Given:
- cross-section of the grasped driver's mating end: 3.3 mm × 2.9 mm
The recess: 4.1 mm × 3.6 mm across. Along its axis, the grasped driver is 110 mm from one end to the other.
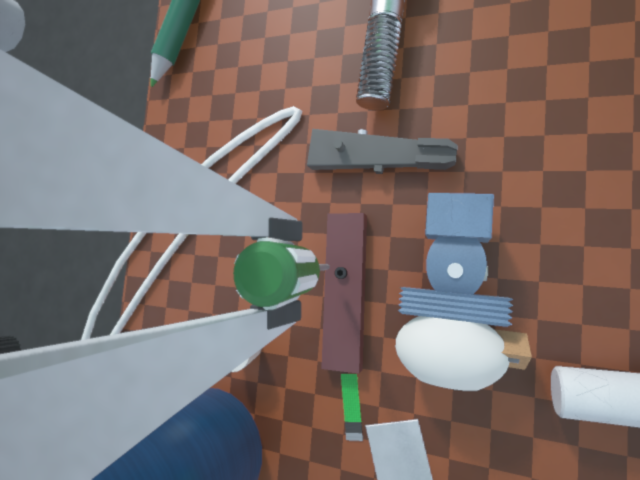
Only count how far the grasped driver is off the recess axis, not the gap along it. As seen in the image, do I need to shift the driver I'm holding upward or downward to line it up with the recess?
downward
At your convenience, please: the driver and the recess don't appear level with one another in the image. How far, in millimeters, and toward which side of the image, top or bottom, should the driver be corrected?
Toward the bottom, 2.7 mm
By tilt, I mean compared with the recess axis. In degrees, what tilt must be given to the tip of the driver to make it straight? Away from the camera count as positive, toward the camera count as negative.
-9°
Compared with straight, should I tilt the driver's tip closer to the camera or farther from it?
Closer to the camera.
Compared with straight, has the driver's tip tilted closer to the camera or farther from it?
Farther from the camera.
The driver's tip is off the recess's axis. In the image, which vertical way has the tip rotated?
Up
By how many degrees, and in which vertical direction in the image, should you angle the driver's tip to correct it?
2° down
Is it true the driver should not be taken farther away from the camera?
Yes
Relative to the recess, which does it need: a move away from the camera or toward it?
toward
